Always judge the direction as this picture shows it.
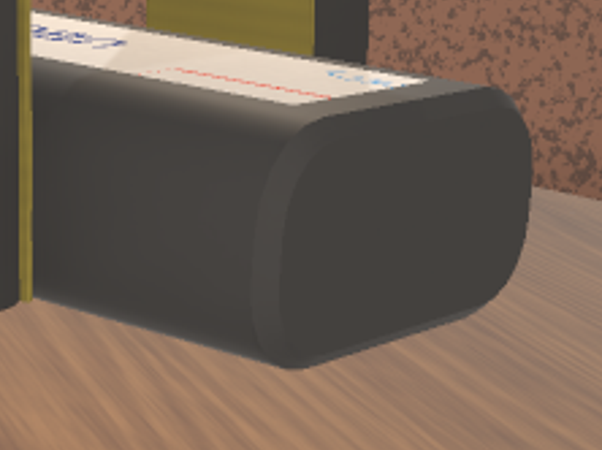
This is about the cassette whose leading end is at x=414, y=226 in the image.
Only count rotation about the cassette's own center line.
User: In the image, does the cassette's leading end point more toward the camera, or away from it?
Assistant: Toward

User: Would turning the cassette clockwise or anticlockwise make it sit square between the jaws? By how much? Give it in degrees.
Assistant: 4° anticlockwise
